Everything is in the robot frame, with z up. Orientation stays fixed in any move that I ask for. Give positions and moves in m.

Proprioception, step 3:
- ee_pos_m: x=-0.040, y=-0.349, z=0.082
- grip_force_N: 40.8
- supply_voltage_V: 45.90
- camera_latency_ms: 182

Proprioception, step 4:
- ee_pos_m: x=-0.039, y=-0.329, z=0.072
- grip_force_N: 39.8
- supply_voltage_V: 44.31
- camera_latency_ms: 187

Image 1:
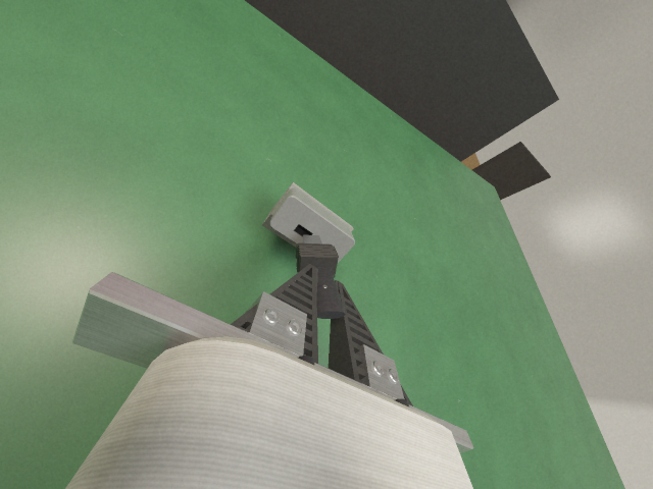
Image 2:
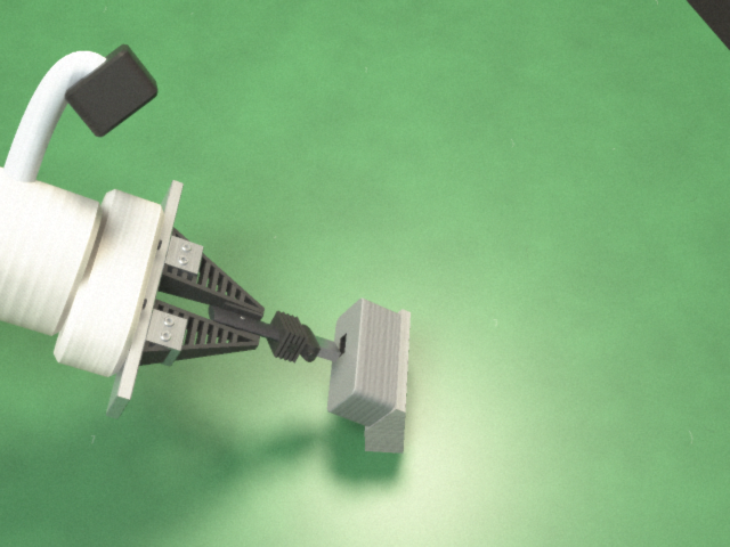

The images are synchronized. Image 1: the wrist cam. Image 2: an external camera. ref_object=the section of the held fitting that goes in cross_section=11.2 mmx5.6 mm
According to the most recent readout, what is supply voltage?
44.31 V

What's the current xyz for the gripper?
x=-0.039, y=-0.329, z=0.072

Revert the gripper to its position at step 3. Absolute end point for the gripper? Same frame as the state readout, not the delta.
x=-0.040, y=-0.349, z=0.082
